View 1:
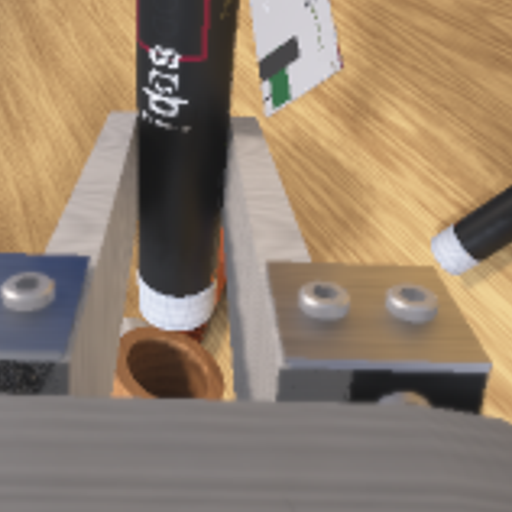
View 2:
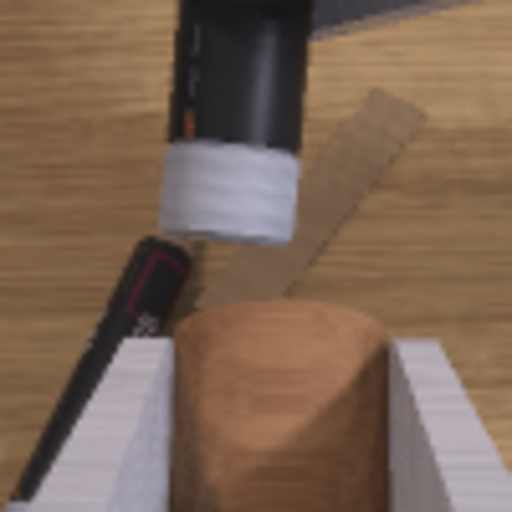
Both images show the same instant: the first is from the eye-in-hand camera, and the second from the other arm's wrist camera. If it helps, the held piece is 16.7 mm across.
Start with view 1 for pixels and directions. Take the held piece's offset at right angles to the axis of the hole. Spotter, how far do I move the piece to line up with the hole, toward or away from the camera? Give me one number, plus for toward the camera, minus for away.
+5.7 mm
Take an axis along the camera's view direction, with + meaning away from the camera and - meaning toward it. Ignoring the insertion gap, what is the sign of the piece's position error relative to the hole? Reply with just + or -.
+
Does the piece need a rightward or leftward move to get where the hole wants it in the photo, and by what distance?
Rightward, 4.4 mm
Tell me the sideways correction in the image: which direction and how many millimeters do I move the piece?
Right, 4.4 mm
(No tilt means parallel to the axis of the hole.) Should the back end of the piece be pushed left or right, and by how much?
Right, 14°
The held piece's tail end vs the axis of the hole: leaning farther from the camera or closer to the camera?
Closer
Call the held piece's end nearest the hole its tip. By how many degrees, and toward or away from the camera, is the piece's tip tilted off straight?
17 degrees, away from the camera.
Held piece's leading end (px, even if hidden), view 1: (176, 303)
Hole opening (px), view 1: (169, 368)
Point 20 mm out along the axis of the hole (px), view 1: (201, 298)
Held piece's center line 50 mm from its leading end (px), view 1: (183, 119)
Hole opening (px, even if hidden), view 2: (281, 336)
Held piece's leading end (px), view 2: (225, 242)
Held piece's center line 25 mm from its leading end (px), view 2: (243, 39)
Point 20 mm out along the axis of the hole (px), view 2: (283, 186)
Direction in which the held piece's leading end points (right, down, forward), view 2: [-0.09, 0.99, 0.07]
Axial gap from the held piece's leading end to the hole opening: 1.23 cm
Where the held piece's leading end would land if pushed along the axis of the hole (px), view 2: (222, 335)
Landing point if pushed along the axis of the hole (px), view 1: (158, 344)
